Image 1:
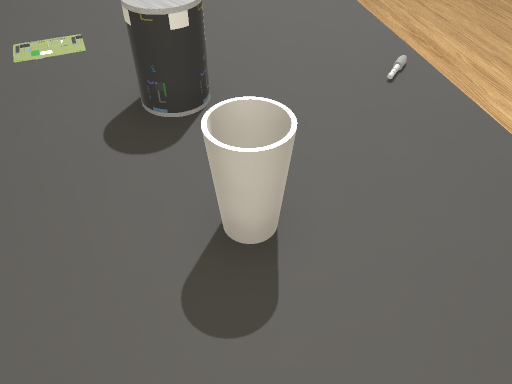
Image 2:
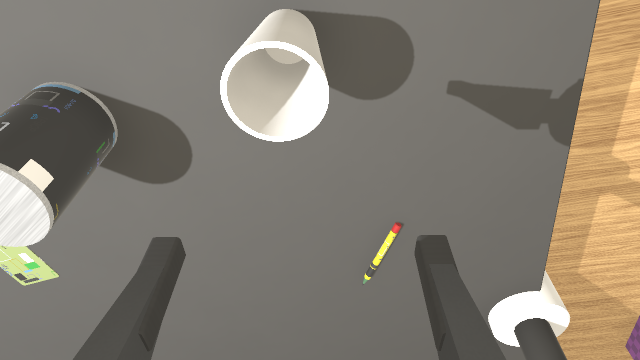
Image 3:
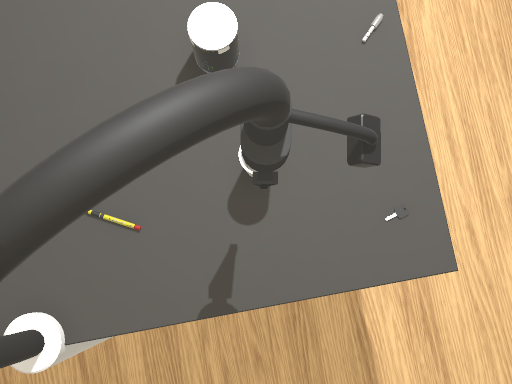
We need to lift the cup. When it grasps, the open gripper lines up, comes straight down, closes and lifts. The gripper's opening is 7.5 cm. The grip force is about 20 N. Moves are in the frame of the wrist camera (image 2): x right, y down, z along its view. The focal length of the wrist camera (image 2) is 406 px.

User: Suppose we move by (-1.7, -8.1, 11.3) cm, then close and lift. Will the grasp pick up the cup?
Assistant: Yes.

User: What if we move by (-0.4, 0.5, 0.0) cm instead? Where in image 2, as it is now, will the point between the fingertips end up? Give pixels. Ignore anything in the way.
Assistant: (287, 259)

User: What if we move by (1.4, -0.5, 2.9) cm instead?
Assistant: (338, 221)

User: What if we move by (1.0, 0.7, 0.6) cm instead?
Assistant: (328, 264)

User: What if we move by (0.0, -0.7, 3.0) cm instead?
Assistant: (302, 214)
